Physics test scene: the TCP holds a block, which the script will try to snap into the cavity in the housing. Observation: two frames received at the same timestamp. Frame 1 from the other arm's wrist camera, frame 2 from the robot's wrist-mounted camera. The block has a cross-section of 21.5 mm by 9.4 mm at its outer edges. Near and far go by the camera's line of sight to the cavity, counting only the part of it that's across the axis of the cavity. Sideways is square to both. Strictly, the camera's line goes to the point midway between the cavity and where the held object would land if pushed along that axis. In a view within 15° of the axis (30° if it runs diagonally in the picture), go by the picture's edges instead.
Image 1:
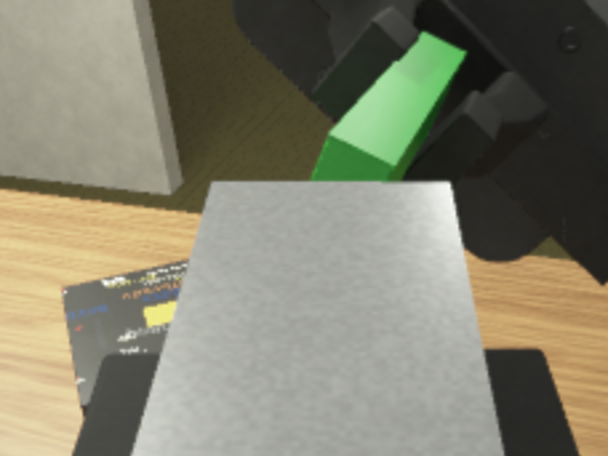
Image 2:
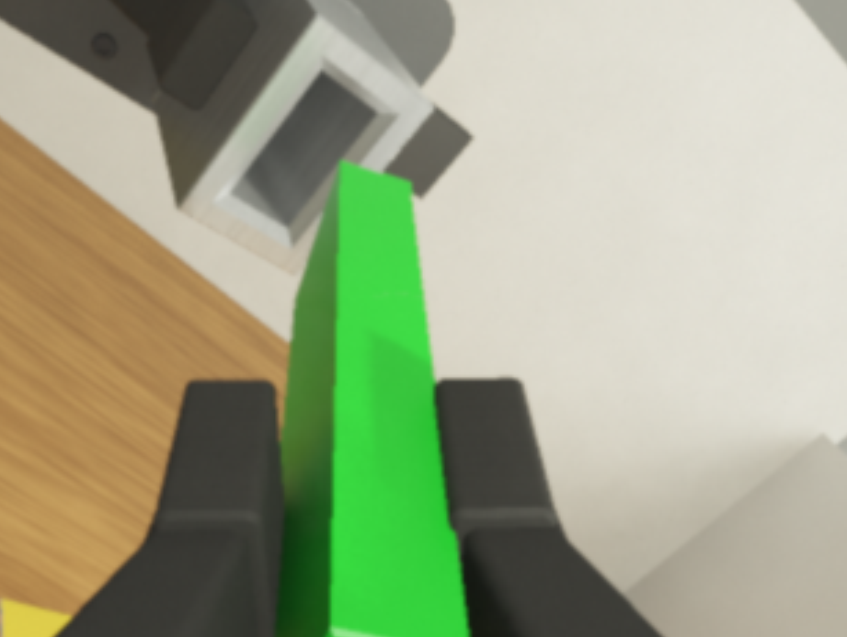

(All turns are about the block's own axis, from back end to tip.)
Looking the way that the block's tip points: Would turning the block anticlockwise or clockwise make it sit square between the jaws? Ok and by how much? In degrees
Anticlockwise, 19 degrees
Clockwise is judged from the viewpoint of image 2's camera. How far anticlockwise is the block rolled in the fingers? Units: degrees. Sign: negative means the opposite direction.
-19
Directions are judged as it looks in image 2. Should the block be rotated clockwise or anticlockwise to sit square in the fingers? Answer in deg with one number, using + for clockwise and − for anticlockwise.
-19
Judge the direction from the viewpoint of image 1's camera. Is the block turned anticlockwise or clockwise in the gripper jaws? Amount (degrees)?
Anticlockwise, 19 degrees
